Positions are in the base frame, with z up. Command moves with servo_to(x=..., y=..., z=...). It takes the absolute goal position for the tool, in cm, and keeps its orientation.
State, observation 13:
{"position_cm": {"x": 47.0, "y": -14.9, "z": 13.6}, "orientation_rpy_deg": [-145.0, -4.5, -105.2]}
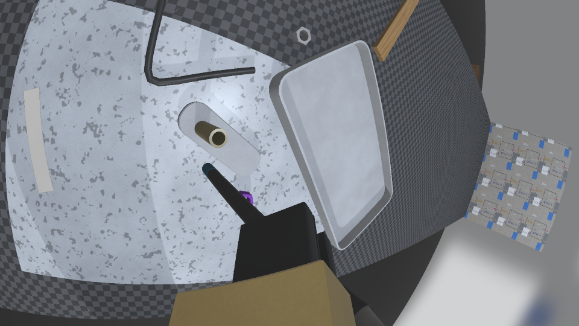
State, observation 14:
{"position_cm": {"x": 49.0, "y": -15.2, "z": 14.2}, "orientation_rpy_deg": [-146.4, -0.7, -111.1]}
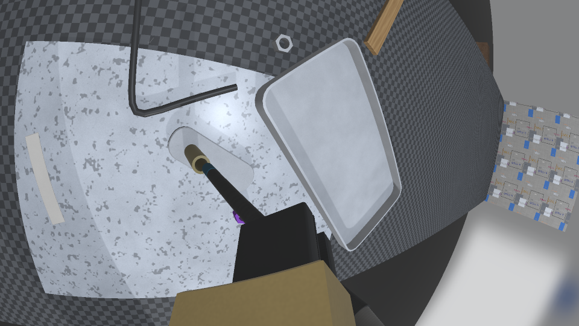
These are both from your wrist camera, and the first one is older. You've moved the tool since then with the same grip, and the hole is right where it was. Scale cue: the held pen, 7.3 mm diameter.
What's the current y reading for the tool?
-15.2 cm
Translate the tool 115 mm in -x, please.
servo_to(x=37.5, y=-15.2, z=14.2)
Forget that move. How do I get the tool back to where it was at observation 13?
servo_to(x=47.0, y=-14.9, z=13.6)
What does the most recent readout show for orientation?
[-146.4, -0.7, -111.1]
